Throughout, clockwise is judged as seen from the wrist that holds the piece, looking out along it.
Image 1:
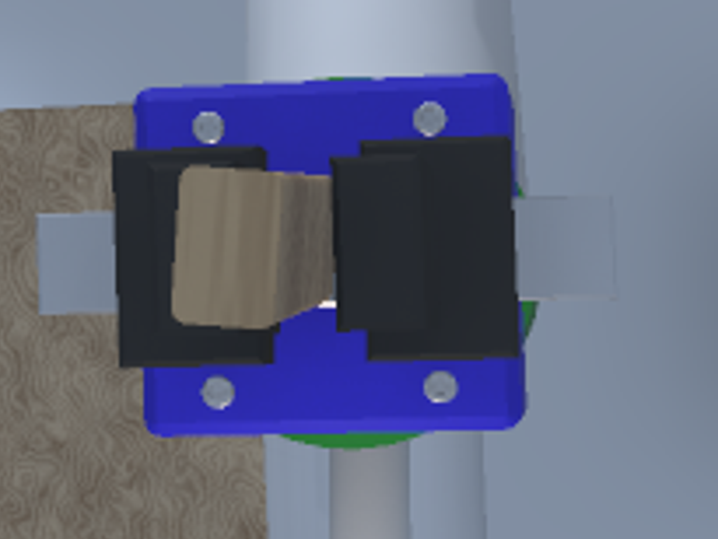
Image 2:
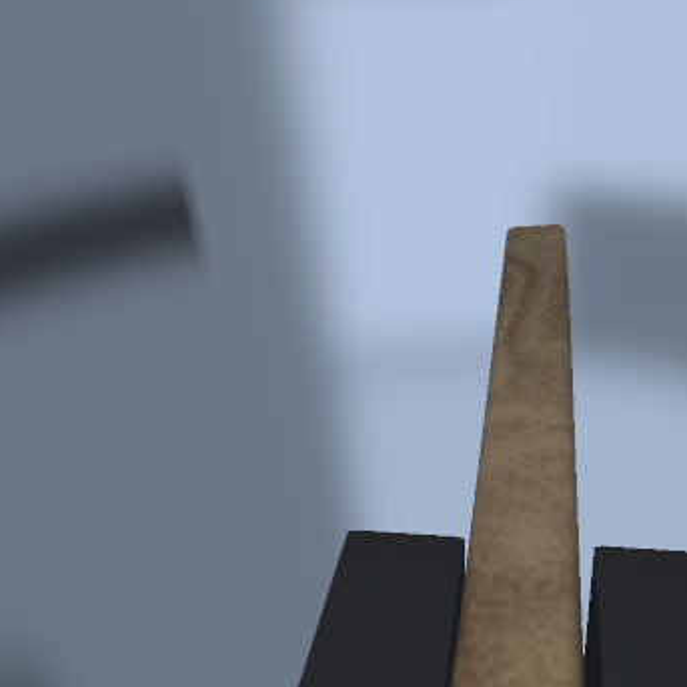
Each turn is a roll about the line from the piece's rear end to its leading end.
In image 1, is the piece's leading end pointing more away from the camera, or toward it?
toward
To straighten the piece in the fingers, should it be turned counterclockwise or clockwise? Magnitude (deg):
clockwise, 6°
